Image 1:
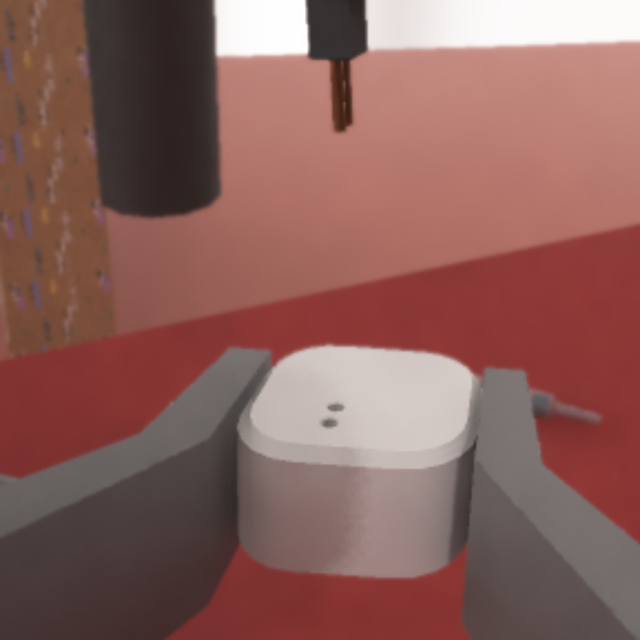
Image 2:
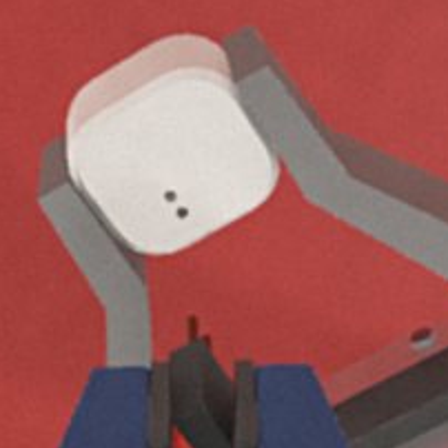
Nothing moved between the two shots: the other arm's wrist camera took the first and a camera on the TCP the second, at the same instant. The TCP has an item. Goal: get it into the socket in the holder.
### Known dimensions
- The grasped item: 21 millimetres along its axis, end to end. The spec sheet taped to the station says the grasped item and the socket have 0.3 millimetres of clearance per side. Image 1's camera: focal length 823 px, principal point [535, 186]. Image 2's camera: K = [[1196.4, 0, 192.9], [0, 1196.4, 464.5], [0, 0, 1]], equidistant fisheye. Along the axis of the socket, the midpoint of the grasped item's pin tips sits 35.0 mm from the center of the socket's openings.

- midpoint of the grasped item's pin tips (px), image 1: [343, 128]
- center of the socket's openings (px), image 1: [333, 414]
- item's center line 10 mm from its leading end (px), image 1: [338, 34]
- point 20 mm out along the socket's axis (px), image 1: [337, 257]
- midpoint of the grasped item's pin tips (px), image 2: [199, 329]
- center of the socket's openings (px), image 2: [176, 204]
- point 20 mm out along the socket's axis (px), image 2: [188, 271]
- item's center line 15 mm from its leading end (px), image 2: [202, 403]
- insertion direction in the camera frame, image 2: [-0.09, -0.64, 0.76]
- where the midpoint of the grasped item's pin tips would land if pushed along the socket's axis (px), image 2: [177, 203]
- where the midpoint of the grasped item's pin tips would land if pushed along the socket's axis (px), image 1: [335, 413]

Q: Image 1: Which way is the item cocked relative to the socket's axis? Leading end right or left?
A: right

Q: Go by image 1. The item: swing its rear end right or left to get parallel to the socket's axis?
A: right

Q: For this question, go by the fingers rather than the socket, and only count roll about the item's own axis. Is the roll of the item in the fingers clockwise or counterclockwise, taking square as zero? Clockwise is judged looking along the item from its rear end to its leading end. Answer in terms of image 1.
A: counterclockwise
